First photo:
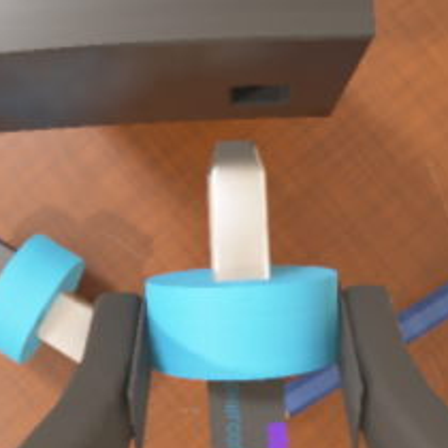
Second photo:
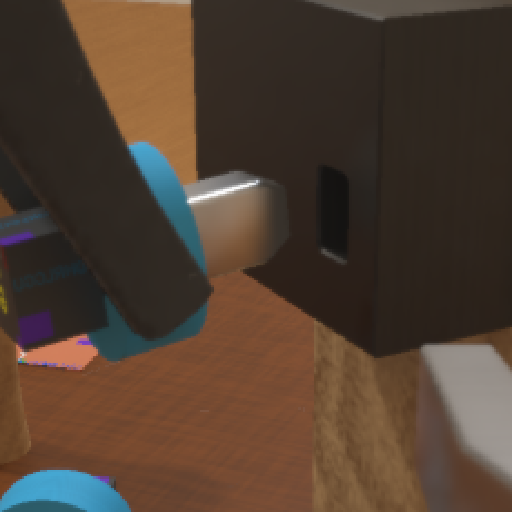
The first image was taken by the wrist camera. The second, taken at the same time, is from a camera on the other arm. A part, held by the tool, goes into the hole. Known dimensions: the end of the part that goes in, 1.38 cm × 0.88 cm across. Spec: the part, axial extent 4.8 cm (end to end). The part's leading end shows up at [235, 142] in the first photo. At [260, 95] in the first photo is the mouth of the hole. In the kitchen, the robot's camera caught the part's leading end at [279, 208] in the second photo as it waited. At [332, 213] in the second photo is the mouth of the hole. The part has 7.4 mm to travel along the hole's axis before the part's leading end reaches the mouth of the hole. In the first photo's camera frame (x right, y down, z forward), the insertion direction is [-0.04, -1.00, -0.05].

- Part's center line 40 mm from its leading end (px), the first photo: [246, 394]
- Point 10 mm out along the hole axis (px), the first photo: [263, 158]
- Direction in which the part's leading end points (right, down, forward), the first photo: [-0.05, -0.99, -0.15]
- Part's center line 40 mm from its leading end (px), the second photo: [49, 274]
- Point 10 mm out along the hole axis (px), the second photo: [278, 223]
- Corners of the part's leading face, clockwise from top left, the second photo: [268, 179], [285, 187], [290, 238], [273, 229]
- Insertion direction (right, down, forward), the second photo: [0.88, -0.20, 0.44]
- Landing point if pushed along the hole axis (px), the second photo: [319, 202]
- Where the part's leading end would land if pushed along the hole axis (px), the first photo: [233, 95]
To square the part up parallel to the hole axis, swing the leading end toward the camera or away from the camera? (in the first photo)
Away
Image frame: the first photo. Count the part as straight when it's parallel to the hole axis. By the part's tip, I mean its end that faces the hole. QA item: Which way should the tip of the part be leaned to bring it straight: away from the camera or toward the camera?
The tip should be leaned 5.9° away from the camera.
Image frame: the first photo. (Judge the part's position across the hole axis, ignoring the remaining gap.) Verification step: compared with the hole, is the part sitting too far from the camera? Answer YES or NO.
NO
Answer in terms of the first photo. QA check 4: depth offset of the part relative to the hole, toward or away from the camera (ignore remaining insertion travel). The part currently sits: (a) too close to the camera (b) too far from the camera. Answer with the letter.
a
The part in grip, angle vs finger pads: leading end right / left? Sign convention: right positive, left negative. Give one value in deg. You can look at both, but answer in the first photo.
-0.8
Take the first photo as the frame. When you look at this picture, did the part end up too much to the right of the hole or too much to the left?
left
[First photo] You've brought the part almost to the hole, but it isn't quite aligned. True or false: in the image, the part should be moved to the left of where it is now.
False
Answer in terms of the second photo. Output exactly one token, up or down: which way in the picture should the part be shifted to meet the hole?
down
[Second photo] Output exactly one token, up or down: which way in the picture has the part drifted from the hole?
up
